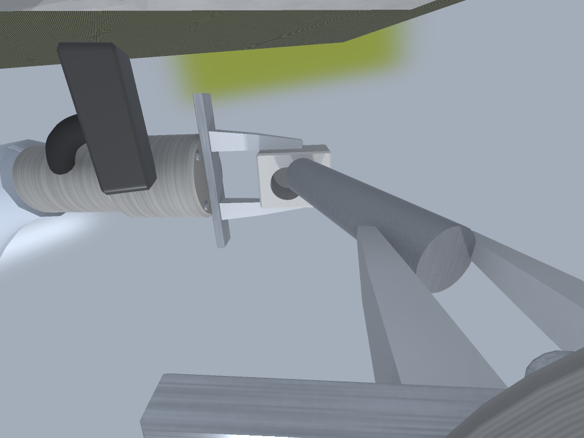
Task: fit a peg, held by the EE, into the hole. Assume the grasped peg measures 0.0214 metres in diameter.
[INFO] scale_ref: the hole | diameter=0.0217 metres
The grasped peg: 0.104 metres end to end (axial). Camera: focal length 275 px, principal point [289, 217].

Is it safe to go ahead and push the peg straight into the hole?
No. Swing the peg's back end 21.7 deg left, pivoting on its tip. Shift the peg 9 mm left and 7 mm farther from the camera. Then slide it straight in.
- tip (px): [301, 175]
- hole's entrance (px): [287, 184]
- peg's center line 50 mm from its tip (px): [345, 201]
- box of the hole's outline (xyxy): [270, 167, 303, 199]
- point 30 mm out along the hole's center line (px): [285, 199]
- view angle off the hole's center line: 16.5 deg
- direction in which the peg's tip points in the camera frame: [-0.35, -0.36, 0.86]
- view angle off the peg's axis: 26.9 deg
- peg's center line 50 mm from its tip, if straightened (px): [304, 204]
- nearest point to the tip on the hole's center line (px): [286, 187]
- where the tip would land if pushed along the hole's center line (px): [301, 172]
